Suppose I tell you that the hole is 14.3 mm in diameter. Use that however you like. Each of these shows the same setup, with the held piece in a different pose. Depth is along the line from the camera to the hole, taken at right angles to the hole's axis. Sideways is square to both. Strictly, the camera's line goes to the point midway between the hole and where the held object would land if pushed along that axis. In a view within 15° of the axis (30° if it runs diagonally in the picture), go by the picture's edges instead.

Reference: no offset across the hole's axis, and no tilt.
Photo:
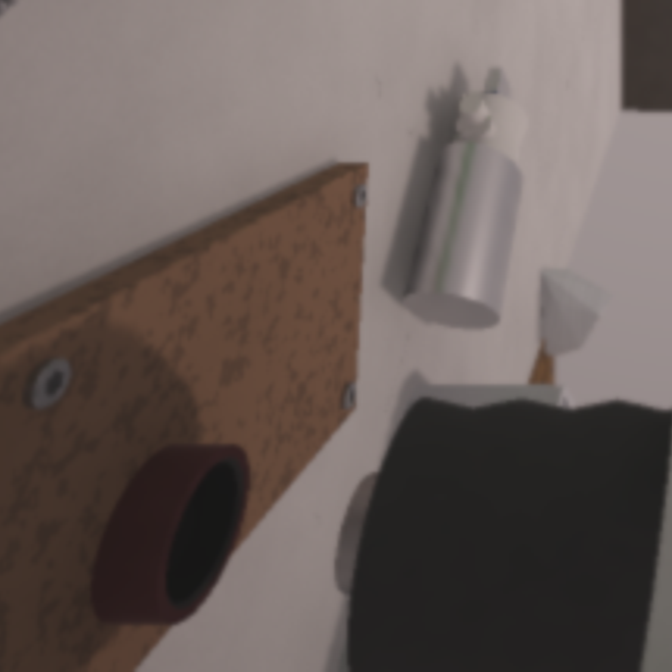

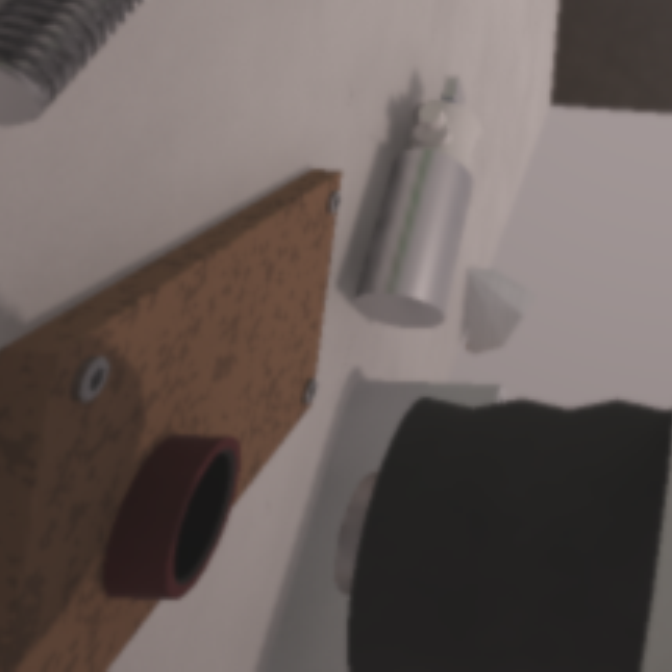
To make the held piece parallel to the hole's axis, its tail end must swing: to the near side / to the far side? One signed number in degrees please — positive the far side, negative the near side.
7
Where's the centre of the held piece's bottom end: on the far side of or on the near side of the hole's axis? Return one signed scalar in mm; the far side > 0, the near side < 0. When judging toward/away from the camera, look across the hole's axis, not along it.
-13.8
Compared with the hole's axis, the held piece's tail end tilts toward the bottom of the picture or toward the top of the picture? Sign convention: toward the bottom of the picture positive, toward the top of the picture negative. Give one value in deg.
0
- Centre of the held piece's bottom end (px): [356, 531]
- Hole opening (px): [206, 513]
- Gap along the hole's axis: 24.6 mm
